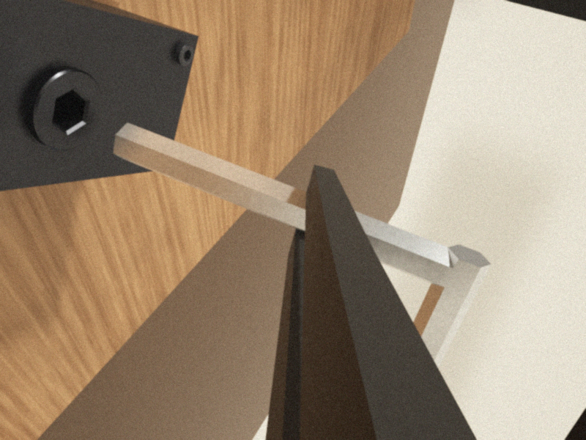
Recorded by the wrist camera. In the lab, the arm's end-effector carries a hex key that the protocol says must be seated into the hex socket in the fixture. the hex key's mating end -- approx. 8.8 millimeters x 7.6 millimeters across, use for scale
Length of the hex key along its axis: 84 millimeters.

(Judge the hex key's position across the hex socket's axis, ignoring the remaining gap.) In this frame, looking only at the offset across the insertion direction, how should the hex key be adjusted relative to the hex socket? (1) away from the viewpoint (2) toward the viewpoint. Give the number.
2
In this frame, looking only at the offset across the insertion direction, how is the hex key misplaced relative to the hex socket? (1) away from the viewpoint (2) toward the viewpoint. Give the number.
1
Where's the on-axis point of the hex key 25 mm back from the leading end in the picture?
x=219, y=178
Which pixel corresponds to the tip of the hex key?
x=122, y=140
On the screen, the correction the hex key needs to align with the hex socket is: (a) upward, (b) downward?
(a) upward
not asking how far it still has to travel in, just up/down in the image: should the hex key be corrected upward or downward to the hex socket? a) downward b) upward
b
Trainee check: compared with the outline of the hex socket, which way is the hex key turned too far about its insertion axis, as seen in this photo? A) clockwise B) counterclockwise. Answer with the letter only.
B
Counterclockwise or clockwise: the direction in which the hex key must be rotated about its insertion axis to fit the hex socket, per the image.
clockwise
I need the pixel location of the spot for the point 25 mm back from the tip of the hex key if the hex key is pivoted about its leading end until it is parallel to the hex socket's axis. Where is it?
x=211, y=180
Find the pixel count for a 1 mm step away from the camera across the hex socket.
3.7
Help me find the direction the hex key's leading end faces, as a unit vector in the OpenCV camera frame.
[-0.91, -0.37, 0.18]
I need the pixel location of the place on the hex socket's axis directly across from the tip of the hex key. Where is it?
x=95, y=122
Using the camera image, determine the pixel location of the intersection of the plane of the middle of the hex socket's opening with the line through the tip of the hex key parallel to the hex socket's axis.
x=99, y=129
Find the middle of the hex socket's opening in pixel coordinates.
x=71, y=111
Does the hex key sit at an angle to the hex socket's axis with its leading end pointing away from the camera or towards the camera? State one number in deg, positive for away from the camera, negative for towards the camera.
-8
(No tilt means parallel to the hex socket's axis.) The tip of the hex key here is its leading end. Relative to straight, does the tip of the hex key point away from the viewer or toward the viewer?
toward
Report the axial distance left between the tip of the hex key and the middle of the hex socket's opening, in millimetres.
7.1
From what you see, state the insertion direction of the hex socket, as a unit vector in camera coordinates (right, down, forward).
[-0.86, -0.40, 0.32]
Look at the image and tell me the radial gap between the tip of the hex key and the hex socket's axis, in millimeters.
9.9
